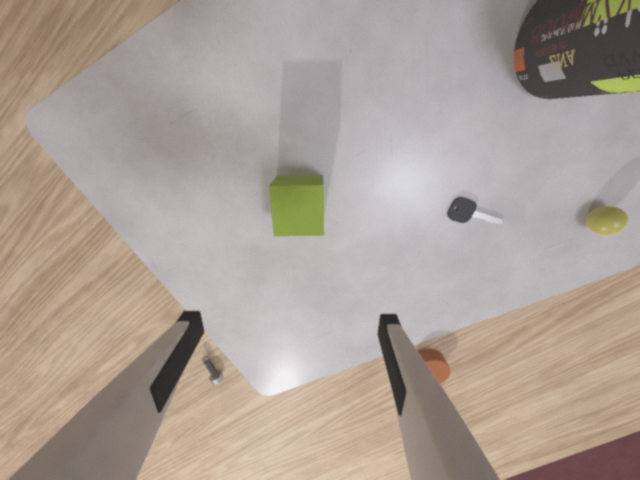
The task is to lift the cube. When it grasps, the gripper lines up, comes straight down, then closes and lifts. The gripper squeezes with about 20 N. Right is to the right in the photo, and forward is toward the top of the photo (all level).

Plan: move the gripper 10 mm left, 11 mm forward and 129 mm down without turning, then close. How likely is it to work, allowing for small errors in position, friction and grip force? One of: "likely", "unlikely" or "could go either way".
likely

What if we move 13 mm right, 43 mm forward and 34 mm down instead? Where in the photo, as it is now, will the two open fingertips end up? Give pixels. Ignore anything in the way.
(244, 193) and (400, 196)

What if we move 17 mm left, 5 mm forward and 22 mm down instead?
(182, 281) and (332, 283)
